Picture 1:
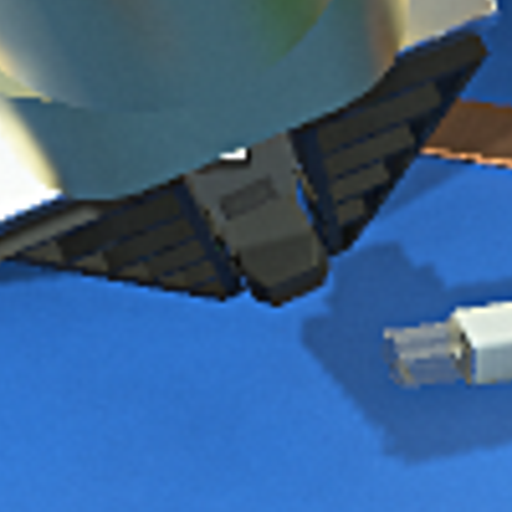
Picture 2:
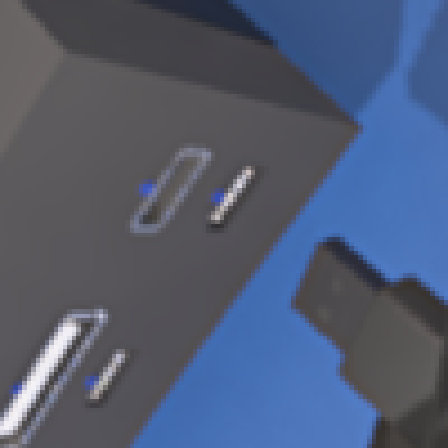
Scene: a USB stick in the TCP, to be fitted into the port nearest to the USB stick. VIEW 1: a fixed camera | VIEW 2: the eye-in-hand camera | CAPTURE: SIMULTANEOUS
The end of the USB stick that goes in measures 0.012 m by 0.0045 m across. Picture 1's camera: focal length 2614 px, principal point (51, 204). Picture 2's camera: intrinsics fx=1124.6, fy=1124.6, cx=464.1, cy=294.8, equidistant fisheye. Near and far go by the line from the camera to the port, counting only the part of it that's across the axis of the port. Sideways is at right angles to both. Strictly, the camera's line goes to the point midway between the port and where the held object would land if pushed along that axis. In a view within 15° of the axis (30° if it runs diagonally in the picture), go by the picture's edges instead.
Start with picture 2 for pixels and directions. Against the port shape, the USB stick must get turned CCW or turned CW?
CW
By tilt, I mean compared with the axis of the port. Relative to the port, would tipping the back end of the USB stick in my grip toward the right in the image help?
No
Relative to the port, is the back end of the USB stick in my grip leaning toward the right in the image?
Yes
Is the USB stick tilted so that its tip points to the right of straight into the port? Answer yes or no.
no
